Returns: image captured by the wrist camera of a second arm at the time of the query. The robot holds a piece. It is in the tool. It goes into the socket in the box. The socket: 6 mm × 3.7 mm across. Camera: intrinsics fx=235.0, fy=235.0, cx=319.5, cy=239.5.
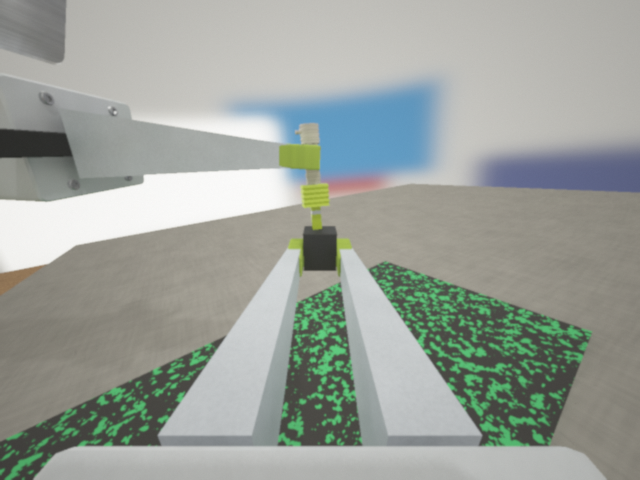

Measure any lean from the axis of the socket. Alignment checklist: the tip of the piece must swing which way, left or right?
left

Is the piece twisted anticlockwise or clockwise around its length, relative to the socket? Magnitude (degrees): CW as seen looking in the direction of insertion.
Can't tell exactly from this view: probably between 24° clockwise and 27° anticlockwise. A closer look or another angle would help.

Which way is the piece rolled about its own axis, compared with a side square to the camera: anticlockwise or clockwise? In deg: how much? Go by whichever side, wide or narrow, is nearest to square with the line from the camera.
Can't tell exactly from this view: somewhere between 12° clockwise and 39° anticlockwise. A closer look or another angle would help.

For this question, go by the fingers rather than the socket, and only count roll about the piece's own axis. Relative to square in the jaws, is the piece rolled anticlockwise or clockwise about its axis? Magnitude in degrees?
Hard to tell from this view: somewhere between 23° clockwise and 27° anticlockwise. I'd look again from closer, or from another side.

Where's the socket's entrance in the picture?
(317, 228)

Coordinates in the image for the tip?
(317, 228)

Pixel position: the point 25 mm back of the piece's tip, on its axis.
(313, 183)

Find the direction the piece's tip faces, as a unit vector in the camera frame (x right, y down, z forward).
[0.07, 0.96, 0.26]

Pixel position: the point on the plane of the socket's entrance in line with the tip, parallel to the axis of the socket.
(317, 229)

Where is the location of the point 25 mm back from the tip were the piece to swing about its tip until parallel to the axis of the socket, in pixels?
(317, 183)

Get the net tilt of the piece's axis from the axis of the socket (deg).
5
